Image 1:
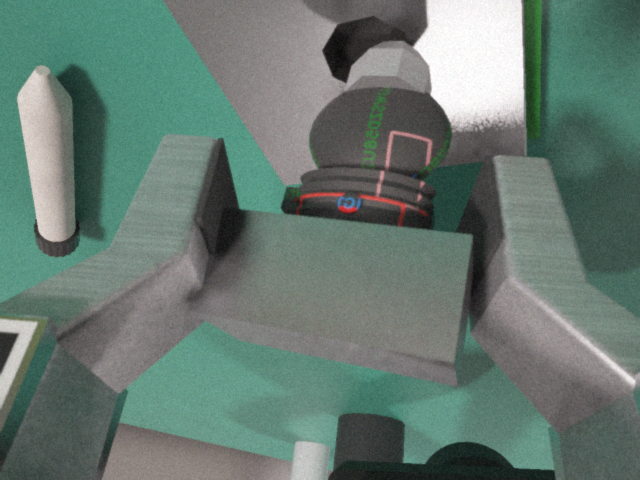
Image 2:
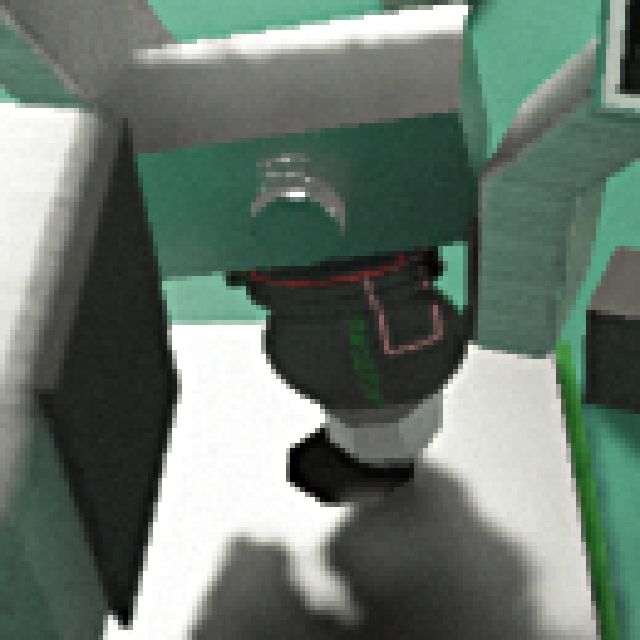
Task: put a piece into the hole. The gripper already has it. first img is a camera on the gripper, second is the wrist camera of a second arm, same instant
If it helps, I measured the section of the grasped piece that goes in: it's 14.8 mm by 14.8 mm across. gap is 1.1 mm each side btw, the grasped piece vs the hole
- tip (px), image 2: x=395, y=441
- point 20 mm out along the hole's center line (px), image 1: x=358, y=129
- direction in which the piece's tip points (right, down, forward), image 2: [0.19, 0.67, 0.71]
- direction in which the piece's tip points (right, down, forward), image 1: [0.24, -0.90, 0.36]
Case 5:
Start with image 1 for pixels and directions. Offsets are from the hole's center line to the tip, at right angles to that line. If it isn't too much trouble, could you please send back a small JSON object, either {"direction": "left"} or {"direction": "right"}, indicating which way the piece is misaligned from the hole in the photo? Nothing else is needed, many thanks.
{"direction": "right"}
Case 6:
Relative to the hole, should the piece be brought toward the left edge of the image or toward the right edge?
It should be brought toward the left edge.
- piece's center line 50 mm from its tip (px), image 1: x=337, y=301
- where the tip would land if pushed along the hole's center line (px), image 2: x=396, y=458
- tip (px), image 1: x=396, y=58
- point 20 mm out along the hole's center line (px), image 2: x=338, y=341
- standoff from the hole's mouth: 2.9 mm
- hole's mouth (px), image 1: x=366, y=56
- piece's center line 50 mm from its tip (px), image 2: x=301, y=137
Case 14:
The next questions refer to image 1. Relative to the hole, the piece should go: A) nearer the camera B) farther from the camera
B
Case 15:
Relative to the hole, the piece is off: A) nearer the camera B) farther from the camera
A
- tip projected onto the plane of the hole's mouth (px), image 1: x=397, y=48
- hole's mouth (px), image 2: x=348, y=462
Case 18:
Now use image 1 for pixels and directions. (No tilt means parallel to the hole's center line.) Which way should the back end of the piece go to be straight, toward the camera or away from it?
Toward the camera, by 9°.
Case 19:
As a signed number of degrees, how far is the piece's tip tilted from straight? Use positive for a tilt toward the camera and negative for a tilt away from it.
+9°
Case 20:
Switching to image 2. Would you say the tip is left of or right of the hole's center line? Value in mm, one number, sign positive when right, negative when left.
6.4
